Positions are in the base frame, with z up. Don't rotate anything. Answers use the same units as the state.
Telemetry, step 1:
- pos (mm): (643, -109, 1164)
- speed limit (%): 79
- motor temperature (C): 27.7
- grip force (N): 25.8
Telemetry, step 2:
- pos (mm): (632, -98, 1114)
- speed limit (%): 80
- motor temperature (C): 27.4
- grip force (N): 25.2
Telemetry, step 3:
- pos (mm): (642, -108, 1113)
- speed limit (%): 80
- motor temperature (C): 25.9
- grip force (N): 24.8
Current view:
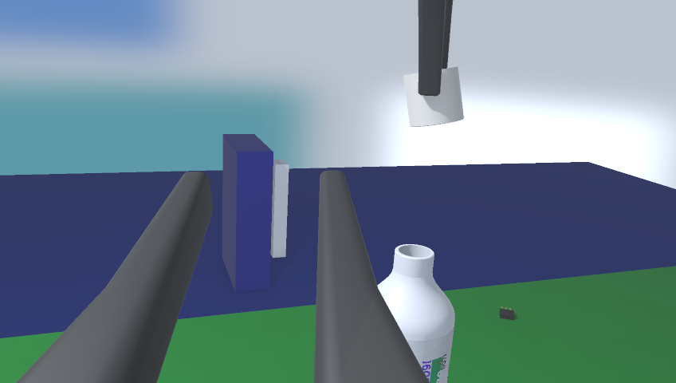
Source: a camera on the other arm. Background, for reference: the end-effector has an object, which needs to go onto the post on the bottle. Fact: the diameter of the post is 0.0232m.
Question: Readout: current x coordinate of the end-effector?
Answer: 642 mm
